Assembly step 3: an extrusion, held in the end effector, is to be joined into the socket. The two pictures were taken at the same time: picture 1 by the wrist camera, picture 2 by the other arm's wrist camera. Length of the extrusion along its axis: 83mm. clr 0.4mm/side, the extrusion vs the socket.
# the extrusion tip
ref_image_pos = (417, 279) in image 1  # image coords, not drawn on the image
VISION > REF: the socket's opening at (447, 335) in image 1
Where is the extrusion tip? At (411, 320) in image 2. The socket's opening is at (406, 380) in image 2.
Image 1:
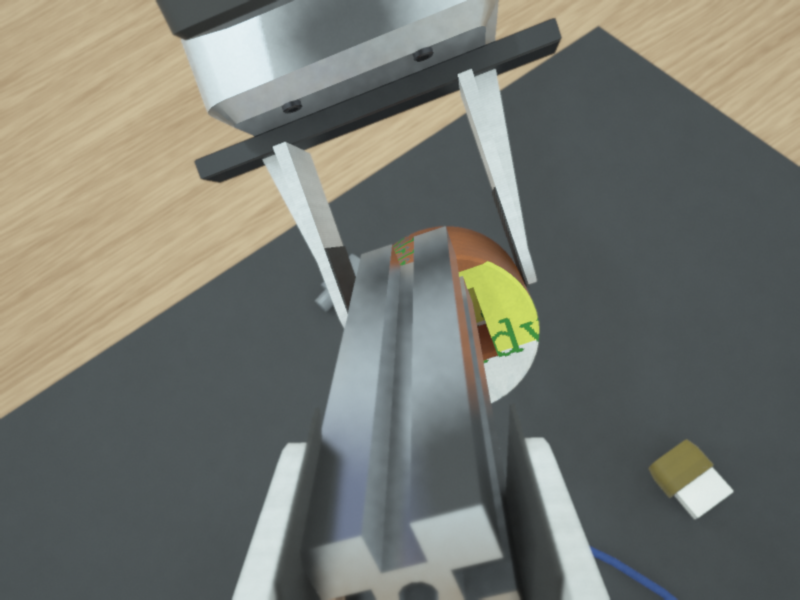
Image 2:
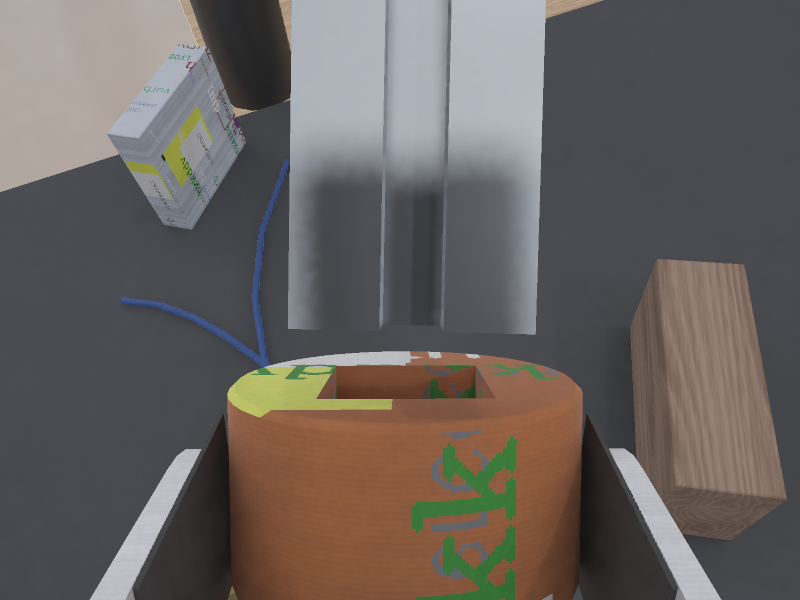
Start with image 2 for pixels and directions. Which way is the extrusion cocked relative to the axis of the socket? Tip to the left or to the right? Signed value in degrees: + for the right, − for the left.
-1
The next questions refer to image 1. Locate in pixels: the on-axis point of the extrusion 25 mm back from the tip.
(418, 331)
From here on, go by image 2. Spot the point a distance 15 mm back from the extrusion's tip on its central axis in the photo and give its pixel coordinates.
(415, 164)
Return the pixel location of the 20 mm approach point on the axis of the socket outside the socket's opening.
(405, 228)
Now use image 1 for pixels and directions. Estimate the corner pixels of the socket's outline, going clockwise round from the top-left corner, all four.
(395, 313), (473, 286), (498, 355), (423, 379)
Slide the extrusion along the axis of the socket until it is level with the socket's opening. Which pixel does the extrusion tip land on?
(417, 263)
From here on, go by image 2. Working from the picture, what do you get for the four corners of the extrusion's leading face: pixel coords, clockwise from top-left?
(287, 328), (323, 311), (500, 315), (535, 334)
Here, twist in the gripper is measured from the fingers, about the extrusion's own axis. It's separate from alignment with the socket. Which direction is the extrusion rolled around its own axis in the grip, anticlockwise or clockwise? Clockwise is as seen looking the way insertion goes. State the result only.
anticlockwise
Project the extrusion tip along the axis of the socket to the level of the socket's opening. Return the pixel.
(411, 424)
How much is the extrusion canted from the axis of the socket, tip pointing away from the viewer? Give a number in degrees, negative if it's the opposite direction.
-1
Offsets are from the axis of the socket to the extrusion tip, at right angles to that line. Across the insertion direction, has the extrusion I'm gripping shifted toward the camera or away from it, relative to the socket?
It has shifted toward the camera.
